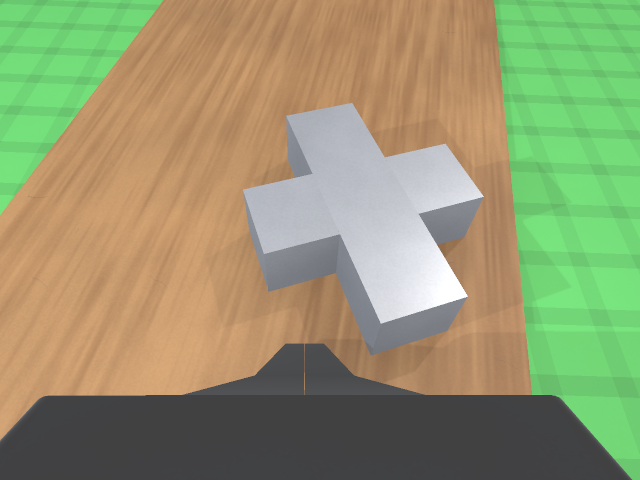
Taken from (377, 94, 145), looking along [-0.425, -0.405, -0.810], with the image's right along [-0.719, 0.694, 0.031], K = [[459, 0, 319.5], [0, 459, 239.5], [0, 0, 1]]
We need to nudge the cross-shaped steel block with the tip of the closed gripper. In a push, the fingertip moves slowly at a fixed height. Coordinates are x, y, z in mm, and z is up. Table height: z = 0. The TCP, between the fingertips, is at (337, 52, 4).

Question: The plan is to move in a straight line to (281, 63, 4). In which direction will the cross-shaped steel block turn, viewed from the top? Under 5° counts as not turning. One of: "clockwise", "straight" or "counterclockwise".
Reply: counterclockwise

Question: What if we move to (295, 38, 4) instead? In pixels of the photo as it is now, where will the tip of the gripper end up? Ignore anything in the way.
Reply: (361, 250)
